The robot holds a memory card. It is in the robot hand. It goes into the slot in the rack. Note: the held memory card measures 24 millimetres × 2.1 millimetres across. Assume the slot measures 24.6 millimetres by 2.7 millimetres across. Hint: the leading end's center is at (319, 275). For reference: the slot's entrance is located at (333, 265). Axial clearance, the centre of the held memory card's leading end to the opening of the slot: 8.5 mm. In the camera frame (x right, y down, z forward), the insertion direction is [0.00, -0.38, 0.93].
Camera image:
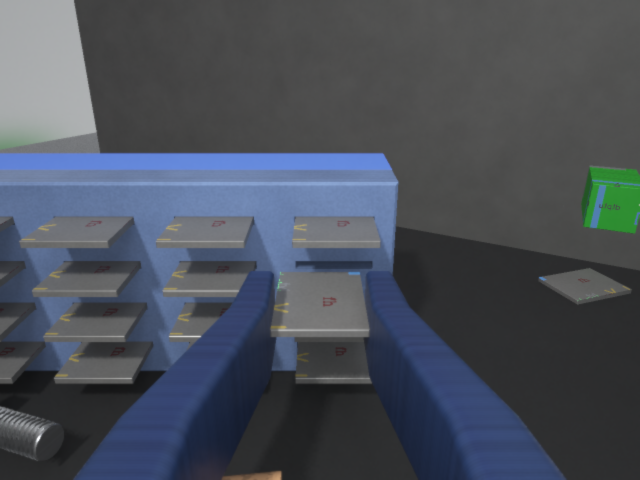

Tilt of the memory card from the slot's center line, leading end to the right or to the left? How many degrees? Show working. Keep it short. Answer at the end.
Leading end at (319, 275)
30 mm back along its center line: (320, 329)
If it were straight, that would be at (319, 329)
The difference has a component of 0.0 px to the right
At about 4.06 px/mm, that's 0.0 / 4.06 = 0.0 mm
Its rear end leans asin(0.0 / 30) = 0° that way
Answer: 0 degrees
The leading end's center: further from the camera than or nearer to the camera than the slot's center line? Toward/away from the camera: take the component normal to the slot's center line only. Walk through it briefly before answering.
Leading end at (319, 275), slot at (333, 265)
Gap along the axis ≈ 8.5 mm
Pushed straight in, it lands at (319, 263)
Its miss has a component of 2.4 px nearer to the camera
Scale that way ≈ 2.83 px/mm
Offset = 2.4 / 2.83 = 0.8 mm
Answer: nearer
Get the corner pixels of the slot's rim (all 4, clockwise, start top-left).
(295, 261), (372, 261), (372, 268), (295, 268)
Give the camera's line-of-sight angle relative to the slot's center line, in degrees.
25 degrees
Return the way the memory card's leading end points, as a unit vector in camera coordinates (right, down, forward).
[0.00, -0.38, 0.93]
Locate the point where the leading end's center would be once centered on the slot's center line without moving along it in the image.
(334, 277)
